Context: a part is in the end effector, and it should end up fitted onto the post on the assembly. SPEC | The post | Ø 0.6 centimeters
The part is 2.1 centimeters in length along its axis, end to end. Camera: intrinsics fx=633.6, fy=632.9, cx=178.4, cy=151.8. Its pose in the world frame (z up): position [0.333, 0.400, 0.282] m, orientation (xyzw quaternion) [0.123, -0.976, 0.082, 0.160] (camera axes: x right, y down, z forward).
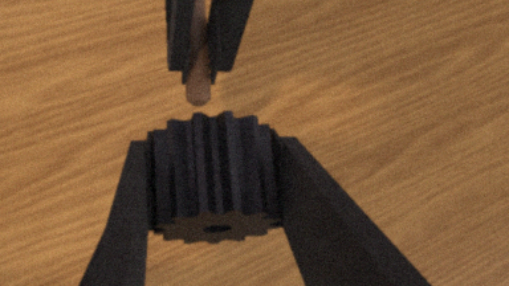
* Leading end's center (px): [210, 136]
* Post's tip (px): [198, 103]
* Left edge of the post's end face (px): [191, 103]
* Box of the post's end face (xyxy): [191, 99, 206, 106]
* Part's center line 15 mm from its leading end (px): [215, 201]
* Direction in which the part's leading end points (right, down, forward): [-0.05, -0.93, 0.37]
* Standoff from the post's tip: 12 mm
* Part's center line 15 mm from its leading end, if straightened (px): [213, 200]
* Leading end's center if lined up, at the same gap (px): [201, 149]
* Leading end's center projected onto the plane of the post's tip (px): [207, 89]
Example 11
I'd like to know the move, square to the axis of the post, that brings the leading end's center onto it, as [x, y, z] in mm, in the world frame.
[-0.9, 1.8, -6.5]
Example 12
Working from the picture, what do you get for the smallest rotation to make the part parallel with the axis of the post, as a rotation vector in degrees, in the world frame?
[2, 1, -2]
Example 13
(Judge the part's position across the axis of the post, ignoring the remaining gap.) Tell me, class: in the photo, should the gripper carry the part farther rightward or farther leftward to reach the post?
It should carry it farther leftward.
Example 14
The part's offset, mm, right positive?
2 mm
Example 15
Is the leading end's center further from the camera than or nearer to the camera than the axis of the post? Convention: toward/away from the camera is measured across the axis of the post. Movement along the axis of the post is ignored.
Nearer
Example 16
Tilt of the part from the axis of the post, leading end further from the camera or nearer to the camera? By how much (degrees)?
2° nearer
